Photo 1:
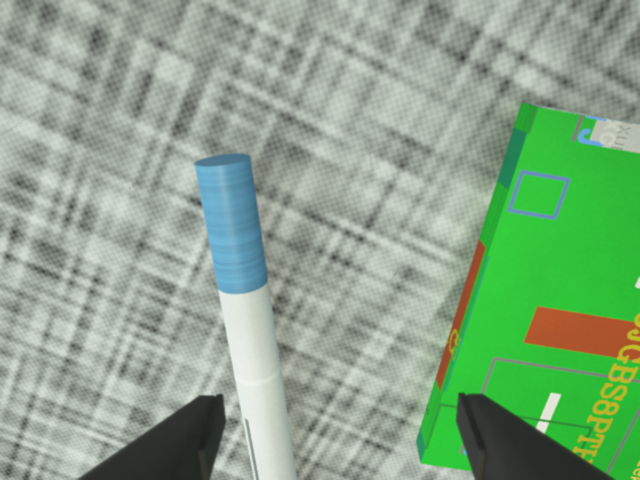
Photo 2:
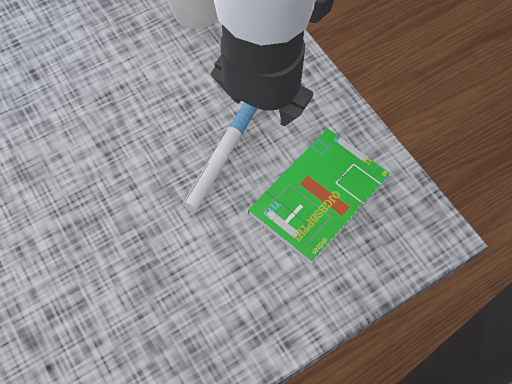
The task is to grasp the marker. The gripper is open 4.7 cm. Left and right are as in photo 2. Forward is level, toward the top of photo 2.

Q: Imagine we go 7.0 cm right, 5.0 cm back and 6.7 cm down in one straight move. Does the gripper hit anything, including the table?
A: Yes.
